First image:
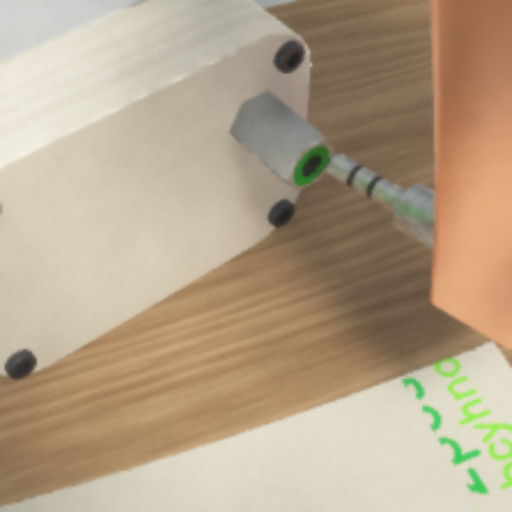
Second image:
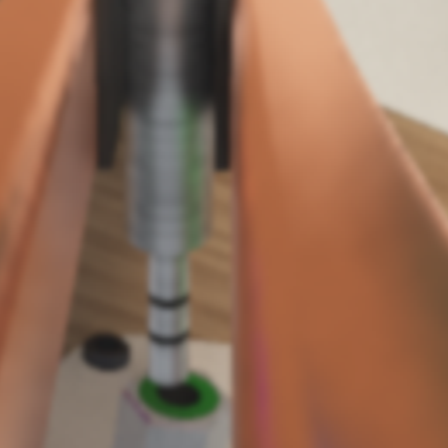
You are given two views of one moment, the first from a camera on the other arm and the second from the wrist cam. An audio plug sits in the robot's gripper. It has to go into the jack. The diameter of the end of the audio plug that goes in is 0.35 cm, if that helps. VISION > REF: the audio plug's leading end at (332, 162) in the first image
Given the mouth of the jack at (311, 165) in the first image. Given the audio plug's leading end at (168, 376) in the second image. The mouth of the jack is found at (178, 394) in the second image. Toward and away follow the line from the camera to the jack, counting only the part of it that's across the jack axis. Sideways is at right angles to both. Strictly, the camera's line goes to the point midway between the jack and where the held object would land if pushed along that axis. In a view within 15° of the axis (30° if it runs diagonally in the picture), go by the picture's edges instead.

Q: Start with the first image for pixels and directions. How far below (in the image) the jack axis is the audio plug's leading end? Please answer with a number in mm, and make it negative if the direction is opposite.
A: -2.3

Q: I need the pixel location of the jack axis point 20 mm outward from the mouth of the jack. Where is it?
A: (406, 244)

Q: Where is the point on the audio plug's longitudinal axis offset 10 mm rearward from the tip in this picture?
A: (386, 193)

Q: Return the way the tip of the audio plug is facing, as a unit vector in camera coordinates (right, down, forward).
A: [-0.77, -0.39, 0.50]

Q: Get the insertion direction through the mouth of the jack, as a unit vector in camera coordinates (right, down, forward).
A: [-0.68, -0.50, 0.54]

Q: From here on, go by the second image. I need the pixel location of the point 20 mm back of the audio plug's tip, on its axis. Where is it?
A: (169, 164)

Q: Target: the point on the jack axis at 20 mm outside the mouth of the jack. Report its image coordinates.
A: (210, 181)

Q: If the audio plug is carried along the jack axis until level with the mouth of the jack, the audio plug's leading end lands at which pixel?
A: (163, 407)

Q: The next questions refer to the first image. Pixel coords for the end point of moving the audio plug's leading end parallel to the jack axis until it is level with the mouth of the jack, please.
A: (318, 151)
